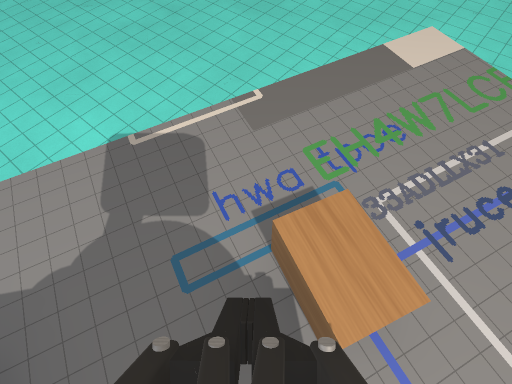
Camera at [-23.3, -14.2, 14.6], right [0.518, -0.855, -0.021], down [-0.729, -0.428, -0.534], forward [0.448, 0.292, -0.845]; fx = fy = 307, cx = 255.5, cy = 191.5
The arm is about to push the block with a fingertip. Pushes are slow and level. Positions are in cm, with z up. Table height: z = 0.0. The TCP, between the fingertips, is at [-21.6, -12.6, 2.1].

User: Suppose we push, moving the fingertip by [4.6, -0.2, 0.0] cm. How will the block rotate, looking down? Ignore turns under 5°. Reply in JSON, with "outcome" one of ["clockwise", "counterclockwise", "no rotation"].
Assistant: {"outcome": "clockwise"}
